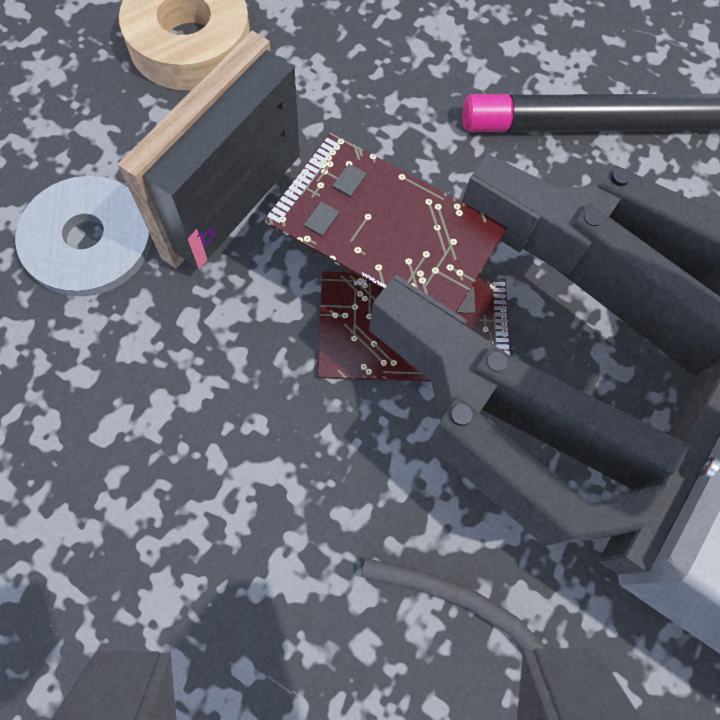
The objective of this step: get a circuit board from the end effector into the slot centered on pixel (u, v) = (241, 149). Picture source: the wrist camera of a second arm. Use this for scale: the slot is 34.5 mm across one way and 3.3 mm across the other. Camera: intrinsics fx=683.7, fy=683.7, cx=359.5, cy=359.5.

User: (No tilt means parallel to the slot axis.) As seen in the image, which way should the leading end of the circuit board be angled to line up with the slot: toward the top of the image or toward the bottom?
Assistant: top
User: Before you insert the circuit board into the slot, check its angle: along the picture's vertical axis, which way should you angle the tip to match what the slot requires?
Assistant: Up
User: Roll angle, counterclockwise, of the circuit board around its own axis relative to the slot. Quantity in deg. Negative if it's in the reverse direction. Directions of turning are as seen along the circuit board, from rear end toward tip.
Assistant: 0
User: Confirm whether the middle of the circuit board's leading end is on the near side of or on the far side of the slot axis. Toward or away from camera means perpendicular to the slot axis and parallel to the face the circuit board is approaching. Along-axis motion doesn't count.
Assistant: Far side
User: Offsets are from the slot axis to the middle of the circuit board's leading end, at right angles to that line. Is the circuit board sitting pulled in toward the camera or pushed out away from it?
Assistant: Pushed out away from the camera, 10 mm.
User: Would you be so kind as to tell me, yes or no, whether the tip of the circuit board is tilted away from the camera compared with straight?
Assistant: No
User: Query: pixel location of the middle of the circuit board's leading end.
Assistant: (297, 176)
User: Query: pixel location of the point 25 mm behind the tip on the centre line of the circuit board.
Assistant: (378, 220)
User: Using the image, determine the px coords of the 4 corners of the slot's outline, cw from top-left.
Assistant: (282, 101), (282, 109), (199, 198), (197, 191)
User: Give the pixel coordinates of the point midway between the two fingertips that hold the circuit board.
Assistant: (428, 241)
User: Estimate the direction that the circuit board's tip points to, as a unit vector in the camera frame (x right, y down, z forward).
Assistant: [-0.86, -0.50, 0.13]
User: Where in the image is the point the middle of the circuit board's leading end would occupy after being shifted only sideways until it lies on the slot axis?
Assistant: (282, 174)
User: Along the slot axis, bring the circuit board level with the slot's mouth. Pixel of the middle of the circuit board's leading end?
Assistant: (259, 151)
